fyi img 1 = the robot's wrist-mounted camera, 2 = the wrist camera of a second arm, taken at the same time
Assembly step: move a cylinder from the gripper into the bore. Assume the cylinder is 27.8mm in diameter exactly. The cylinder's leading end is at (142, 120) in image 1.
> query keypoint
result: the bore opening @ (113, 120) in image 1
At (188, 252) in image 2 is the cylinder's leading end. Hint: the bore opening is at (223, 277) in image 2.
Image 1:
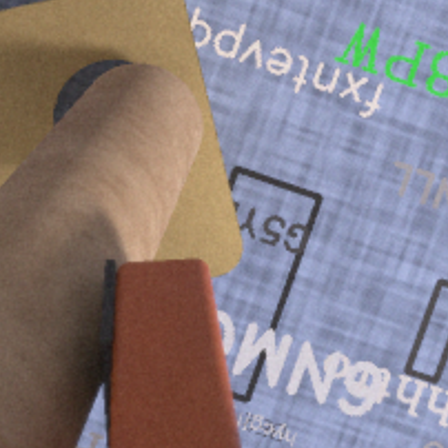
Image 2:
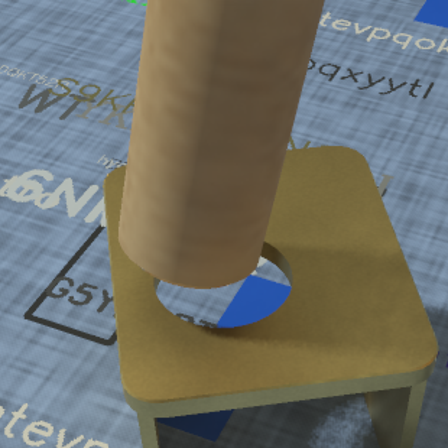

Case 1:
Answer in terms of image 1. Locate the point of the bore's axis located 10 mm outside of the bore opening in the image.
(112, 127)

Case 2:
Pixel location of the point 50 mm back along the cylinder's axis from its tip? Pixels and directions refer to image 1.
(85, 212)

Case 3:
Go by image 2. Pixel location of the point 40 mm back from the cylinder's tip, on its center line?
(225, 54)

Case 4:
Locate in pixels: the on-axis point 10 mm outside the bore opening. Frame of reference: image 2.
(221, 239)

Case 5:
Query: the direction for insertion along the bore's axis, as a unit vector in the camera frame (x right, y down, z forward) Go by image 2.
[-0.02, 0.62, 0.78]

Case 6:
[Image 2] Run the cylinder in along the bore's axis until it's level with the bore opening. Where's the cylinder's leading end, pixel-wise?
(190, 279)

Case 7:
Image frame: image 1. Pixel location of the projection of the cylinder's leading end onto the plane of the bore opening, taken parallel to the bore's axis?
(142, 115)

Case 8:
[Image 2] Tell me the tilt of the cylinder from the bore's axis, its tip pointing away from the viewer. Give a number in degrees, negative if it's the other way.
-7

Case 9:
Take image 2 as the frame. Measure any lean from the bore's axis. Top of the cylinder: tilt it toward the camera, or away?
Toward
